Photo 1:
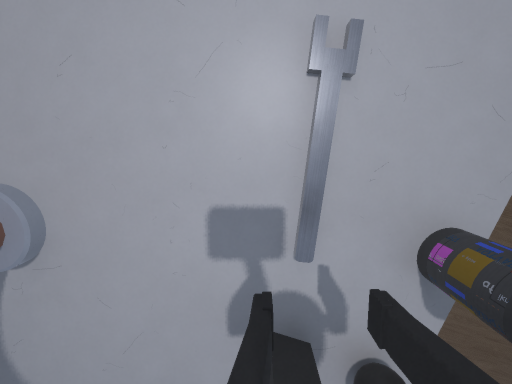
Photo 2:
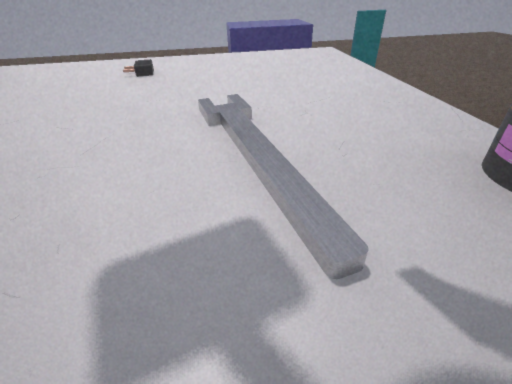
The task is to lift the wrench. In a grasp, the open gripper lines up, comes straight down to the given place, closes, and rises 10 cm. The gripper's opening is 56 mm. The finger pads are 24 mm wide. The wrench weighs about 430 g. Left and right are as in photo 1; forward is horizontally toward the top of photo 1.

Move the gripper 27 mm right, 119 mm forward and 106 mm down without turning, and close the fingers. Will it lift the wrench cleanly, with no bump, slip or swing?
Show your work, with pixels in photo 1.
Open fingertips: [294, 123] and [353, 121]
Their height above the table: 5 mm
Way in: clear.
The fingers overlap it by 6 mm from their tips.
Width at the pads: 22 mm
Once gripped, the pads press on it head-on.
Weight: about 430 g
Center of mass: [320, 139], 16 mm horizontally from the middle of where it's gripped
The pads can hold that.
Answer: Yes.
